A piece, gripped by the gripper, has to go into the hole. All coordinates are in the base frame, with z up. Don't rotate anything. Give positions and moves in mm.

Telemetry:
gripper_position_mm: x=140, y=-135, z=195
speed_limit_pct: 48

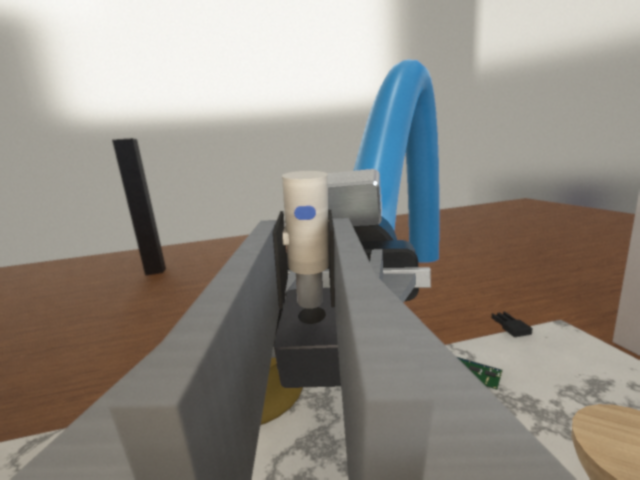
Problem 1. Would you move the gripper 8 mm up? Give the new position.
x=140, y=-135, z=203

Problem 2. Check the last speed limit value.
48%
